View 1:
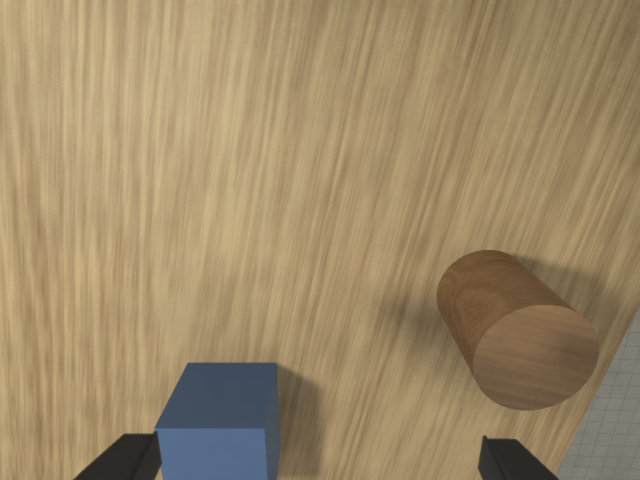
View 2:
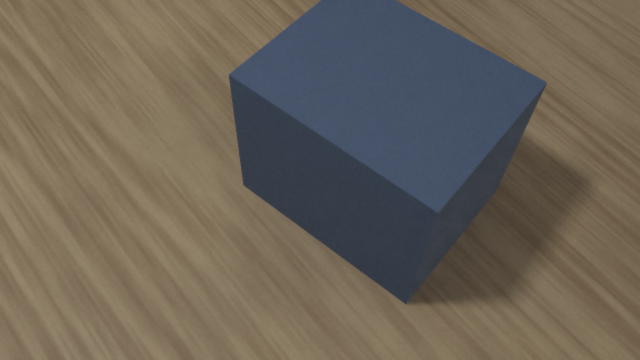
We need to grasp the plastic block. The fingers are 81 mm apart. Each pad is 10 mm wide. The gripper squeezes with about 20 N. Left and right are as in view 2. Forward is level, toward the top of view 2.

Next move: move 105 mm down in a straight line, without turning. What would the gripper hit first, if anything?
Nothing
